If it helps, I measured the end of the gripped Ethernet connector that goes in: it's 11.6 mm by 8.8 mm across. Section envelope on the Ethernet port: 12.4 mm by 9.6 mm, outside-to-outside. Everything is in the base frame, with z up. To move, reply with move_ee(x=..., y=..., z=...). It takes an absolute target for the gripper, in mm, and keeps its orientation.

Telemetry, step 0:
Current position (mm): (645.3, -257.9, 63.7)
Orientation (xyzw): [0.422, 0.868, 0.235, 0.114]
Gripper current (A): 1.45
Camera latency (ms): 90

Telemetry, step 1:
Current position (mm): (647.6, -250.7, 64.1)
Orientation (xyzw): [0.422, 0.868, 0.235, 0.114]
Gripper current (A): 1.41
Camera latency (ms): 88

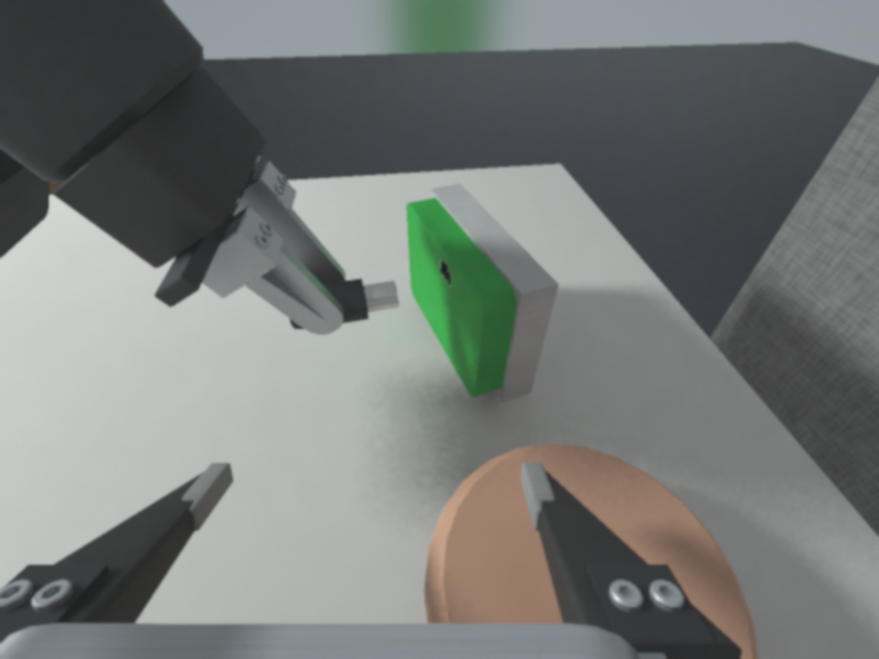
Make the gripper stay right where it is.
move_ee(x=647.6, y=-250.7, z=64.1)
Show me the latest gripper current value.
1.41 A
